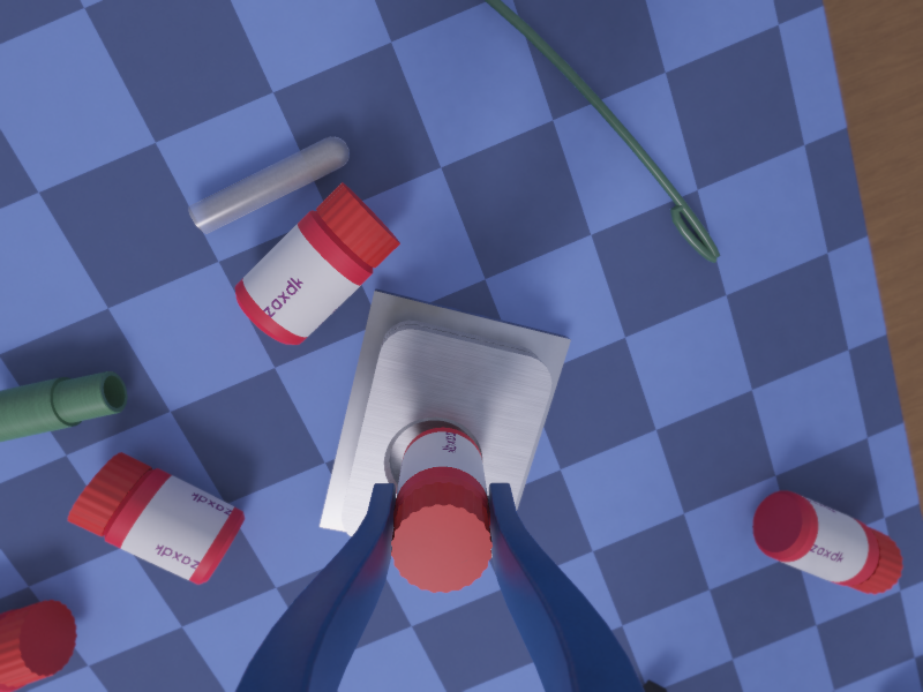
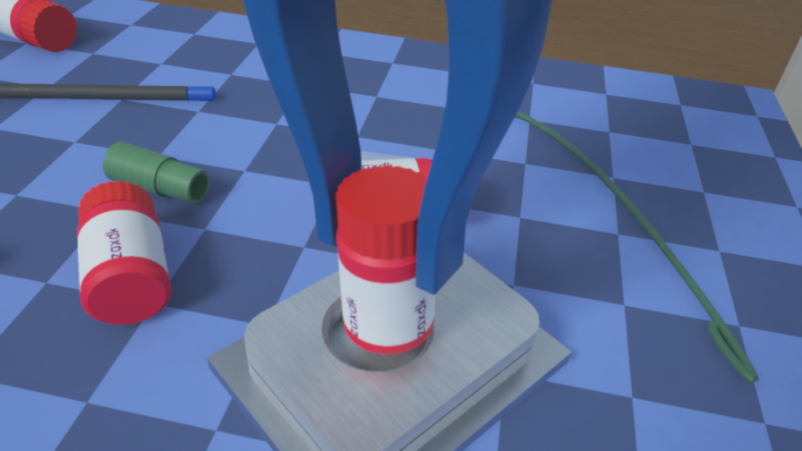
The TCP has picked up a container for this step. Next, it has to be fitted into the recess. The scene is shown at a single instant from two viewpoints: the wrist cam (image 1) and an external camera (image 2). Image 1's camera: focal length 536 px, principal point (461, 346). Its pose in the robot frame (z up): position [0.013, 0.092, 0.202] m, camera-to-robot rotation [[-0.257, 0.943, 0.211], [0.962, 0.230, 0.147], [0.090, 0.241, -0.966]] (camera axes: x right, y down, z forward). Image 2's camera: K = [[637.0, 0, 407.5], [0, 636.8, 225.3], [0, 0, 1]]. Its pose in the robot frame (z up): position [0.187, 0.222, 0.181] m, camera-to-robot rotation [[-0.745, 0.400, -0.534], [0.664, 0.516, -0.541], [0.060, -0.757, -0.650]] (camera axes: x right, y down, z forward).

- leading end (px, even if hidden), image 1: (442, 462)
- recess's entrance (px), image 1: (433, 463)
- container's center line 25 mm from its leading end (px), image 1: (442, 498)
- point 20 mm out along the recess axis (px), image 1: (436, 490)
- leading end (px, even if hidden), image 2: (388, 323)
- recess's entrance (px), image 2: (378, 326)
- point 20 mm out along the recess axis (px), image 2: (380, 283)
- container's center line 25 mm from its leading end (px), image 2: (387, 265)
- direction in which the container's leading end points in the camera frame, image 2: [-0.01, 0.78, 0.63]
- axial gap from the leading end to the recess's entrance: 2.4 mm
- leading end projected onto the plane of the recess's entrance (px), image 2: (388, 327)
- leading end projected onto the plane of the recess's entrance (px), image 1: (442, 459)
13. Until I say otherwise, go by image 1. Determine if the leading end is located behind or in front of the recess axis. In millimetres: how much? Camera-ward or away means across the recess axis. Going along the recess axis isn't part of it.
1.3 mm in front
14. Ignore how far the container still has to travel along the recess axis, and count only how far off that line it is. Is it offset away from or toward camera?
Toward
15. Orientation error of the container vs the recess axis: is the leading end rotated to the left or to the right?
right
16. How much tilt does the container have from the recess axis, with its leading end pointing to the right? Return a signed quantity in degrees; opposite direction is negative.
3
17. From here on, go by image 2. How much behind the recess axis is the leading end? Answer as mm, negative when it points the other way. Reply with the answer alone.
-0.4
